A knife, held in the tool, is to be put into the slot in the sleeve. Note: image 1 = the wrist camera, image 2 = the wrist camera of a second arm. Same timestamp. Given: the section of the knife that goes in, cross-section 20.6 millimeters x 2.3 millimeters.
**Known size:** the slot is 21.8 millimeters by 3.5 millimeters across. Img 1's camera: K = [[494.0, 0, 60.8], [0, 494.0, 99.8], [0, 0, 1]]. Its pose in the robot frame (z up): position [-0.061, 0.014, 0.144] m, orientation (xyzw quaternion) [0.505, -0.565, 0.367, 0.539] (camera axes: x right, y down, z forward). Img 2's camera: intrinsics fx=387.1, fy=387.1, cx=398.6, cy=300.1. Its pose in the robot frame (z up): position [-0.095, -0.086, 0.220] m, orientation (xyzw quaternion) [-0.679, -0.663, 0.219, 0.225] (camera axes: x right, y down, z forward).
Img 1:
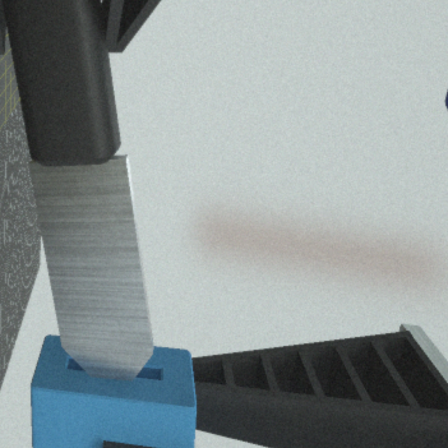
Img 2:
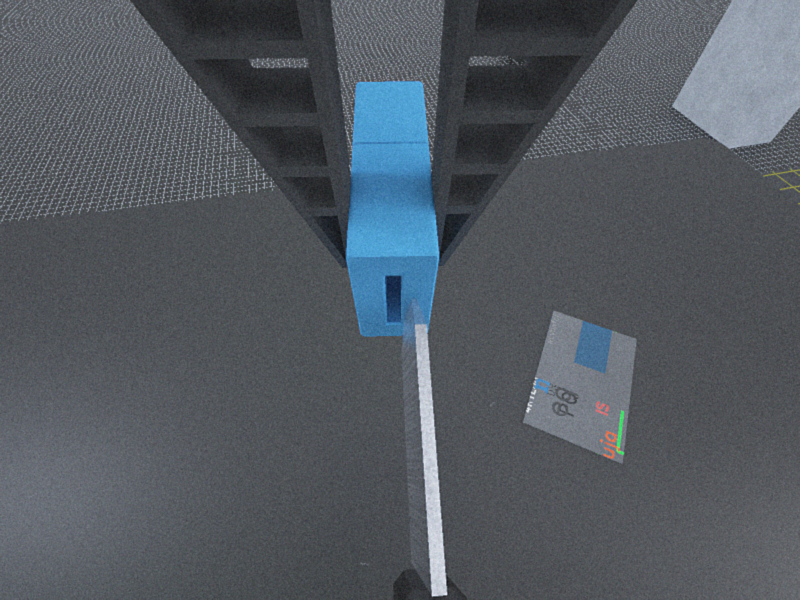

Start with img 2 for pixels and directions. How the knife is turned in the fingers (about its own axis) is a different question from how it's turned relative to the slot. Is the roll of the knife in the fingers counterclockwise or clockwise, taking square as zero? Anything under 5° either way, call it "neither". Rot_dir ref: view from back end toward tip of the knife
clockwise
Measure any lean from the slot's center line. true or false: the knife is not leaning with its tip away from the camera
true
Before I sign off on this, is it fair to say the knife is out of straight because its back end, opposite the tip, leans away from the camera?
Yes
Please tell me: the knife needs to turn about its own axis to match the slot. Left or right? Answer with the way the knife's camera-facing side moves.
left
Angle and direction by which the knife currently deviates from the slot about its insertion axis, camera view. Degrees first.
7° clockwise
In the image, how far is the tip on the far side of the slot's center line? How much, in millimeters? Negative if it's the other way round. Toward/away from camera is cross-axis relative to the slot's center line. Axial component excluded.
0
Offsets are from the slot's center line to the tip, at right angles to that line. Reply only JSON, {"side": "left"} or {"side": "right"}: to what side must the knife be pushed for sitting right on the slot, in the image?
{"side": "left"}
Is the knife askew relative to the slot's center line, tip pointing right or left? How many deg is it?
left, 1°
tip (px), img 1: [111, 376]
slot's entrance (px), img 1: [113, 367]
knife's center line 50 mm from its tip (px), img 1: [79, 171]
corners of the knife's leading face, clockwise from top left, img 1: [92, 373], [133, 376], [132, 380], [90, 376]
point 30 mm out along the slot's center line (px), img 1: [115, 251]
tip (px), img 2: [410, 306]
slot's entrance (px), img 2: [393, 302]
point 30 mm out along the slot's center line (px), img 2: [396, 437]
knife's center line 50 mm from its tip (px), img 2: [425, 560]
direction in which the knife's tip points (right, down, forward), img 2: [-0.04, -0.92, 0.38]
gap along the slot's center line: 1 mm
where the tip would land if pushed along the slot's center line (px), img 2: [410, 302]
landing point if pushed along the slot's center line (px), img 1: [111, 380]
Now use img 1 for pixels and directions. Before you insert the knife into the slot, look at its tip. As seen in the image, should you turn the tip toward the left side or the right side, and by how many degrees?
The left side, 8 degrees
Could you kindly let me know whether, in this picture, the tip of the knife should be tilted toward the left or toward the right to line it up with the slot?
The tip should be tilted toward the left.
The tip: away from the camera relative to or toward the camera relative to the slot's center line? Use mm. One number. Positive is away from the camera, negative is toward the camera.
-4
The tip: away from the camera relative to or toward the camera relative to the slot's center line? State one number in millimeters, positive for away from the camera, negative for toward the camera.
-4
